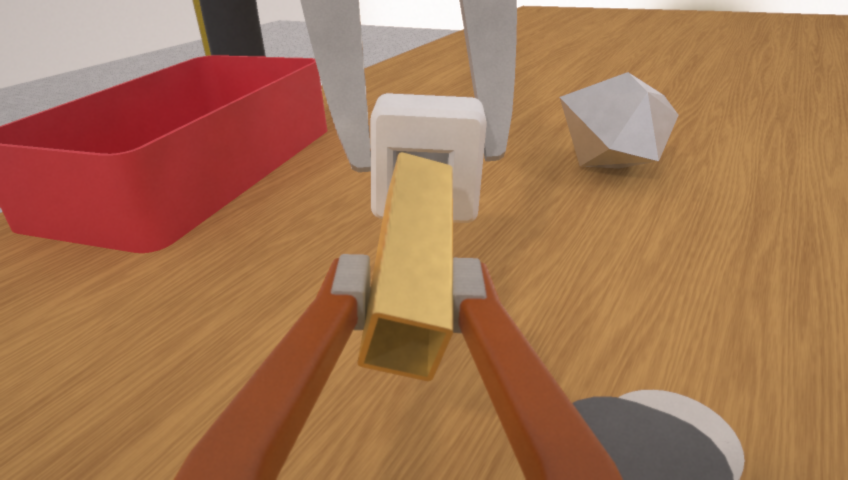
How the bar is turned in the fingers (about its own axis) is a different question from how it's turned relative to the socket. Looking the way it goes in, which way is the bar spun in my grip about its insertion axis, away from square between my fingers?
Clockwise

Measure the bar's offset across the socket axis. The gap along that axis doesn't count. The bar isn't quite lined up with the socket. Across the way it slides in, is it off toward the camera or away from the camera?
toward

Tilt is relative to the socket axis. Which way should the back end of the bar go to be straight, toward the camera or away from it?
Toward the camera, by 7.4°.

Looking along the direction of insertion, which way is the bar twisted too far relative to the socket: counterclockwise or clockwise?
clockwise
